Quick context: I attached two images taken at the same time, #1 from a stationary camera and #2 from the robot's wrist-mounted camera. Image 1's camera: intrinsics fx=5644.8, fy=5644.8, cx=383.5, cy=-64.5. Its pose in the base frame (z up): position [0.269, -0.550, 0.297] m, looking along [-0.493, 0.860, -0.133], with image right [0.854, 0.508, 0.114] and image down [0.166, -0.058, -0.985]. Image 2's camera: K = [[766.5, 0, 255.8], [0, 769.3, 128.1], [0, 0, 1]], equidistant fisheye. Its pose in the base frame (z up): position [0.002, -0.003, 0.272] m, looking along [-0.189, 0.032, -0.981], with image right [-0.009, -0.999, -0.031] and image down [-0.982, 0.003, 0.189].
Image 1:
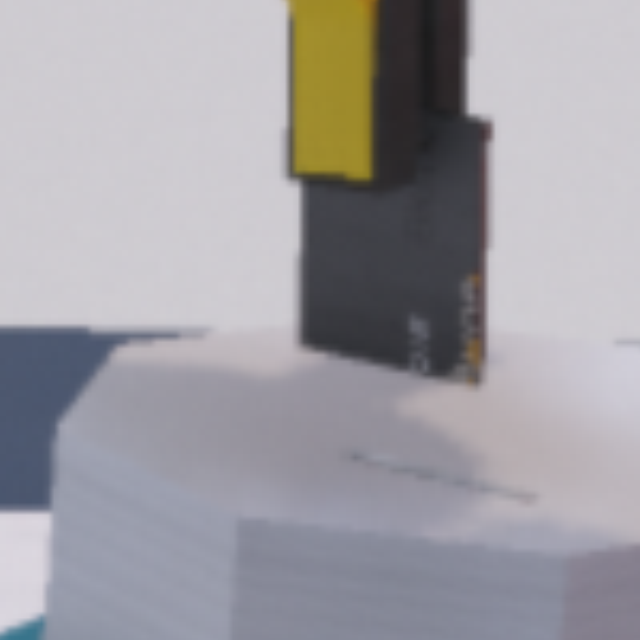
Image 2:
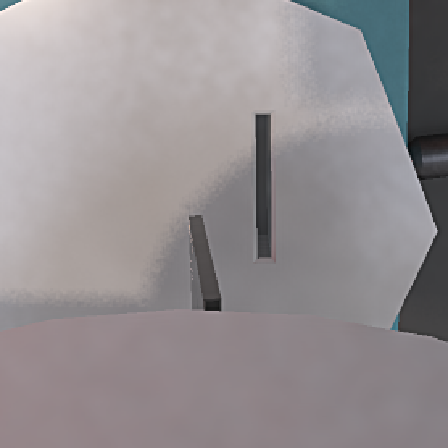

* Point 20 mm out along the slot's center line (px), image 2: (271, 227)
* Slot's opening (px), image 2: (263, 189)
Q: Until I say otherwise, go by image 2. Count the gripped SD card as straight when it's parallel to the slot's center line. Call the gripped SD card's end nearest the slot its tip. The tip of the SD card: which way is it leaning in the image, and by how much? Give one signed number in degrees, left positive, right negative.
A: 5.4°
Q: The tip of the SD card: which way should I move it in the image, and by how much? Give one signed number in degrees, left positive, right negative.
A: -5.4°
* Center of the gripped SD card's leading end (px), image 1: (390, 365)
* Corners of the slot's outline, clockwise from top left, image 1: (342, 454), (353, 450), (537, 495), (526, 500)
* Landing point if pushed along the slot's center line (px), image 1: (384, 430)
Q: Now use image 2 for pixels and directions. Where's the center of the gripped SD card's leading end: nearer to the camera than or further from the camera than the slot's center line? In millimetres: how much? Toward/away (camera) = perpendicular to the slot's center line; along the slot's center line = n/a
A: Further, 13.5 mm
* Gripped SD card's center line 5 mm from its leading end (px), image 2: (199, 300)
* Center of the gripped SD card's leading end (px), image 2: (197, 287)
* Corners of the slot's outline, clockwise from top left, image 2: (255, 115), (271, 114), (271, 259), (257, 259)
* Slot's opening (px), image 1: (438, 475)
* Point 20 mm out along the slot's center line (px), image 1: (452, 304)
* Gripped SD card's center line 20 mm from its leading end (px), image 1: (393, 201)
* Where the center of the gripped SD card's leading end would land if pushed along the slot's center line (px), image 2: (199, 269)
